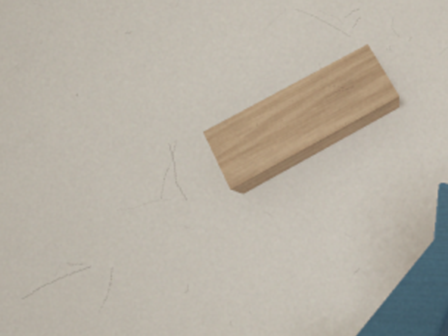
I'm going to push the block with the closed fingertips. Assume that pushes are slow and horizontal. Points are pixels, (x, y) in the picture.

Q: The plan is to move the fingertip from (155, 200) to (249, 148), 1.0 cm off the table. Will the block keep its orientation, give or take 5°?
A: Yes.

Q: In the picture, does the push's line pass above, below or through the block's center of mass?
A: Through it

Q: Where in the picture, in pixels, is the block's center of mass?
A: (305, 119)

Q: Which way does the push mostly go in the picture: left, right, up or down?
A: right
